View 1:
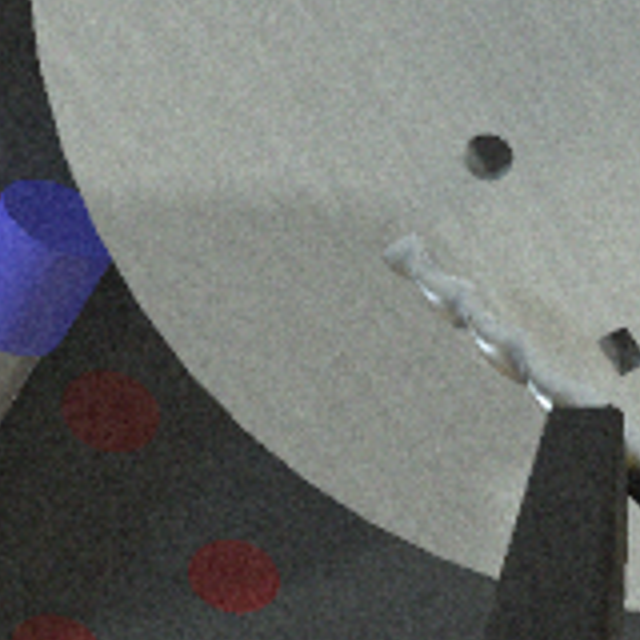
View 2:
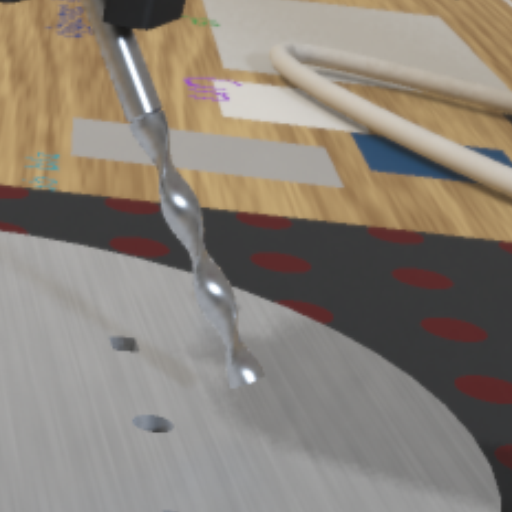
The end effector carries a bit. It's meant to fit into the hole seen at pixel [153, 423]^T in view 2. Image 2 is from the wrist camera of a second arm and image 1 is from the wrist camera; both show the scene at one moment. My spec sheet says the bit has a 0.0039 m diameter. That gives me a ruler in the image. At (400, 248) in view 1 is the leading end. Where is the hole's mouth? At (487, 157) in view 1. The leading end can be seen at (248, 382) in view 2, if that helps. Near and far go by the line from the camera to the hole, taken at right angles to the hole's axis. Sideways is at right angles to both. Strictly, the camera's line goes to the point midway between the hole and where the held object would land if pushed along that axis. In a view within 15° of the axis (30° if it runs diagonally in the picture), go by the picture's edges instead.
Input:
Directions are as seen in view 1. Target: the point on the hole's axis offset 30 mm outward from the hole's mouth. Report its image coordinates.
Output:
(439, 313)
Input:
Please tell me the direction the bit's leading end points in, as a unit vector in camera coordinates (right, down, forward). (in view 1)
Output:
[-0.57, -0.40, 0.72]
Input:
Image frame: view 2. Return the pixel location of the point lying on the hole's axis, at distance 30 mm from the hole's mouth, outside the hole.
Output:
(201, 145)
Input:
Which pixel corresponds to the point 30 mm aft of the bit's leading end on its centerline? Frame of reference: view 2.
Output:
(145, 114)
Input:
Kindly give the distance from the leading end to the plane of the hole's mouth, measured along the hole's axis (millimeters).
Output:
5 mm
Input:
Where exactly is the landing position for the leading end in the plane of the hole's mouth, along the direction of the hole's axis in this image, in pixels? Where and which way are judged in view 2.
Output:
(239, 423)
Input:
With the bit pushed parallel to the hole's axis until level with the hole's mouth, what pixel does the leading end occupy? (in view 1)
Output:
(408, 226)
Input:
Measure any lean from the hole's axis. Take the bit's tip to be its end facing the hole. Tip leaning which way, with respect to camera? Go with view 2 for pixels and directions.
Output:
Toward the camera.
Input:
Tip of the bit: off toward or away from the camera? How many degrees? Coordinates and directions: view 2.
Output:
Toward, 12.6°
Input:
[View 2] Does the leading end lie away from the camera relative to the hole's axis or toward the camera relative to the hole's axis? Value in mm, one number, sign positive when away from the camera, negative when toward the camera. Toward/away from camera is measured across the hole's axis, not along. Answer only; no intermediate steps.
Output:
4
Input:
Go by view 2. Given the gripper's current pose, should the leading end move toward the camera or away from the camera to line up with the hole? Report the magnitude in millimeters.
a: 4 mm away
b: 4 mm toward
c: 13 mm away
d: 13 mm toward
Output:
b
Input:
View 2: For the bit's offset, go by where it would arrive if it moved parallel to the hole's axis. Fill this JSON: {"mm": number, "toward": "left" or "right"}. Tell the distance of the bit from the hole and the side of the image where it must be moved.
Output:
{"mm": 9, "toward": "left"}
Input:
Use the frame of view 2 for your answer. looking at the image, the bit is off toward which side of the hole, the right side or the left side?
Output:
the right side
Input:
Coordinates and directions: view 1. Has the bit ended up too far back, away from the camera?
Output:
Yes
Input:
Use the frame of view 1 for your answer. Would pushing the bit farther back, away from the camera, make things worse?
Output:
Yes
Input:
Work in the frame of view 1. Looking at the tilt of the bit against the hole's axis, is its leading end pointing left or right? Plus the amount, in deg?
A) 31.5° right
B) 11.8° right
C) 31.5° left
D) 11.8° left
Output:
C
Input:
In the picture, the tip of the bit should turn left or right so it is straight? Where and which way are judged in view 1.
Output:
right
